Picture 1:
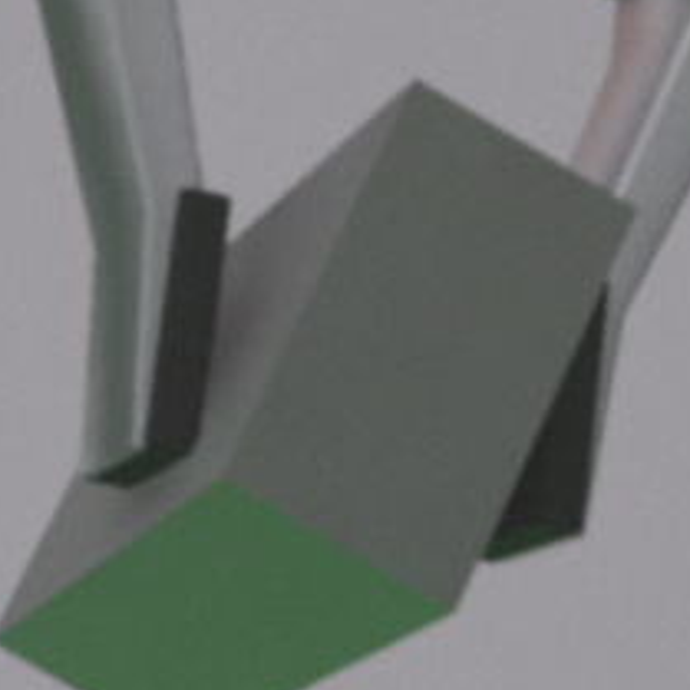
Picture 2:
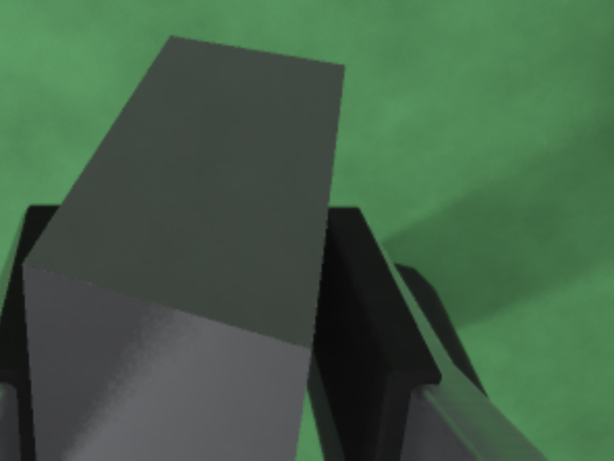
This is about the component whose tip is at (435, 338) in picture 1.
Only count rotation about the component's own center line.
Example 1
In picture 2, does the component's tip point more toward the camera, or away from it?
toward
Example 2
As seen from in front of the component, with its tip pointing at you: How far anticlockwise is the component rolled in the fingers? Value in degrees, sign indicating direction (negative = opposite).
-19
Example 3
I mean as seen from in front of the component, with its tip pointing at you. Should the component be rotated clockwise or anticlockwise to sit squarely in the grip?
anticlockwise
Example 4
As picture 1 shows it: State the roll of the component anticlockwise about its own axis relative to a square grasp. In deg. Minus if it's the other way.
-19
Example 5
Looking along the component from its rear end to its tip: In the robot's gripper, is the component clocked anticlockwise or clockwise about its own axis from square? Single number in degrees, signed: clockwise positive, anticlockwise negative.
-19
